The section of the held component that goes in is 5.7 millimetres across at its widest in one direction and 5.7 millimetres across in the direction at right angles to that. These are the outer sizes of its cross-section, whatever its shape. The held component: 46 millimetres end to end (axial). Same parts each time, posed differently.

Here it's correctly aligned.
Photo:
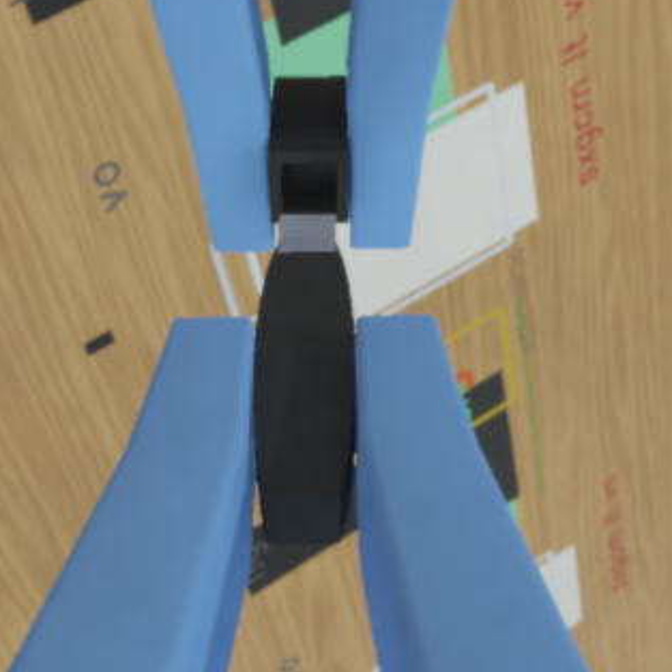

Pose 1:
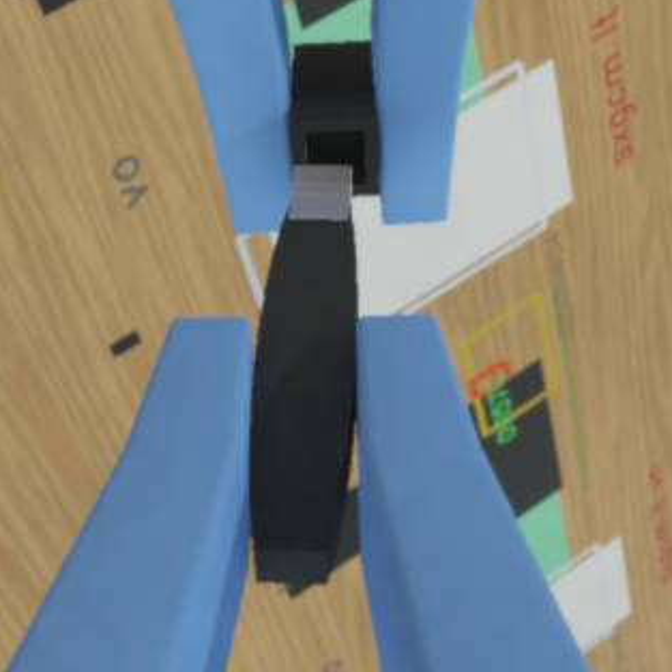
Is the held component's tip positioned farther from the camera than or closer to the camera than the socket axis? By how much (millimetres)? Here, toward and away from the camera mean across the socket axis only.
Farther, 1.4 mm

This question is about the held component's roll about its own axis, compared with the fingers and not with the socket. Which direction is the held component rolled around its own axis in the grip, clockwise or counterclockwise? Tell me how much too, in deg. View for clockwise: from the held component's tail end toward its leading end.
0°

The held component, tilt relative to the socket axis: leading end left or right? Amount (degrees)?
Right, 3°

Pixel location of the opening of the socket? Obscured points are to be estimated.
[335, 159]

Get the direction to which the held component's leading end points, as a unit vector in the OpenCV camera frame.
[0.05, -0.72, 0.69]

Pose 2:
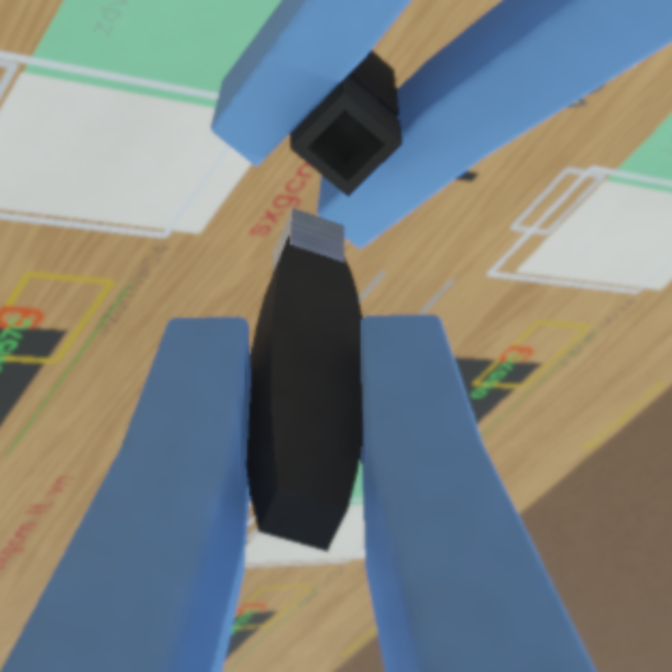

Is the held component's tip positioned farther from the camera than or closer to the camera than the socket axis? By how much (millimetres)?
Farther, 4.6 mm

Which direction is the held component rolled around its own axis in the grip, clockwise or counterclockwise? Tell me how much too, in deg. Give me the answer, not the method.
Clockwise, 21°

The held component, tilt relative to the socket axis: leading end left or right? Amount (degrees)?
0°

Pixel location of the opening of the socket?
[346, 146]

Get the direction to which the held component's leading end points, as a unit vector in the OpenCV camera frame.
[-0.01, -0.52, 0.85]

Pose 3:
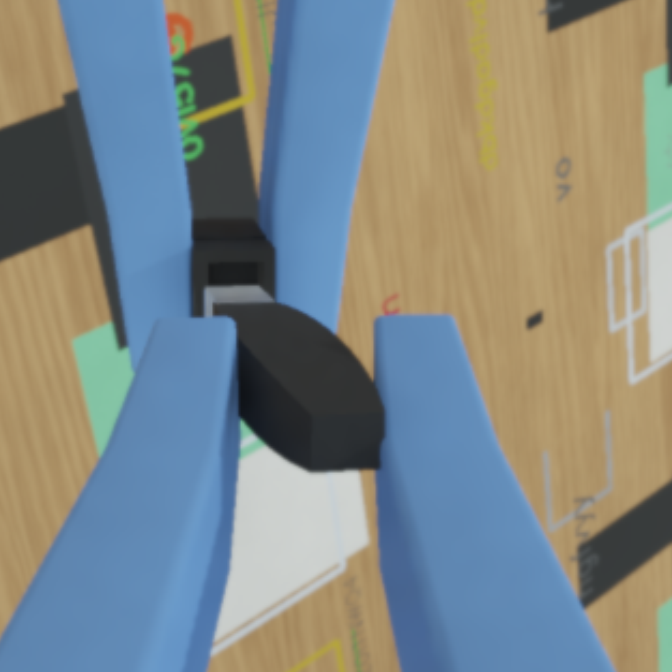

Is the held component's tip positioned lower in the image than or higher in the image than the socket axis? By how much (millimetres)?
Lower, 1.0 mm

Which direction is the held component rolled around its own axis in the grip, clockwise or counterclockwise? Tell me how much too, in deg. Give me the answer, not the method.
Clockwise, 2°

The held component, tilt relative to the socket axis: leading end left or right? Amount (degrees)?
Left, 5°

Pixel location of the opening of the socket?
[235, 289]

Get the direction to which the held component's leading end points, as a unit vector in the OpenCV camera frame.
[-0.26, -0.22, 0.94]

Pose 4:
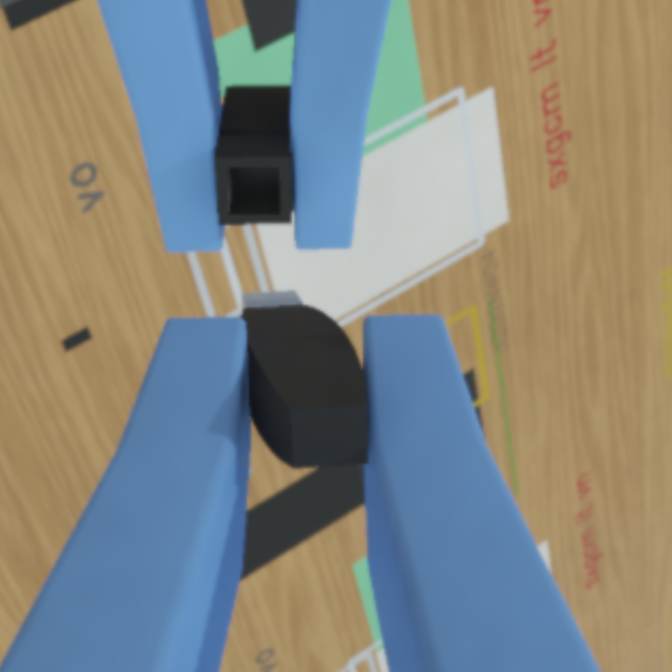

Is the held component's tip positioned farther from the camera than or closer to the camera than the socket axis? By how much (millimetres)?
Farther, 3.7 mm

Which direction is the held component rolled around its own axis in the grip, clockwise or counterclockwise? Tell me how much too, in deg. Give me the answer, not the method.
Counterclockwise, 1°

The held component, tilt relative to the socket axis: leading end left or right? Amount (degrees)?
Left, 6°

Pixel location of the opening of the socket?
[253, 191]

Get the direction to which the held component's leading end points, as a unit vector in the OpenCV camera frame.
[-0.15, -0.20, 0.97]

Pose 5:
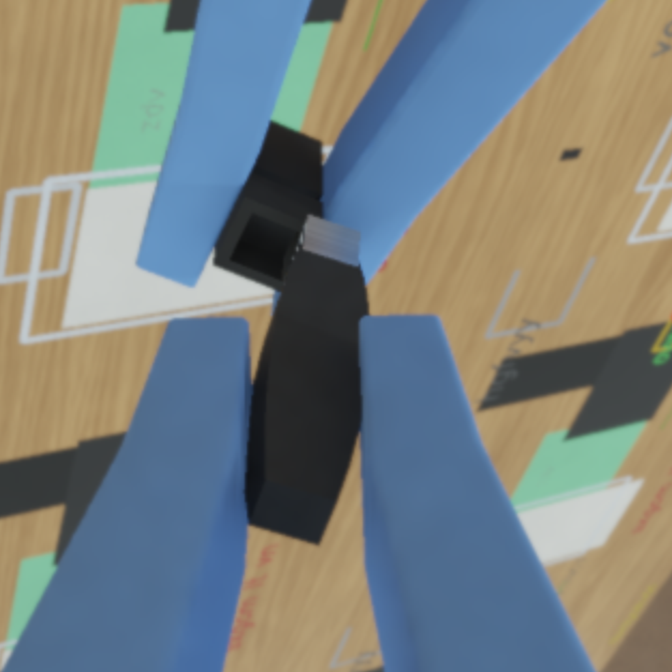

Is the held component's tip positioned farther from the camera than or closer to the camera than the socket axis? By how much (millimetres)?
Closer, 0.7 mm

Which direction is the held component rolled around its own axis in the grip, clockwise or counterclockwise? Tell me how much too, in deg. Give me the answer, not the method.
Clockwise, 19°

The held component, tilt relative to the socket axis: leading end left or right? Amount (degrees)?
Right, 3°

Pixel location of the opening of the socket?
[267, 247]

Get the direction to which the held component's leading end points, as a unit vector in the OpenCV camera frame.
[0.05, -0.49, 0.87]
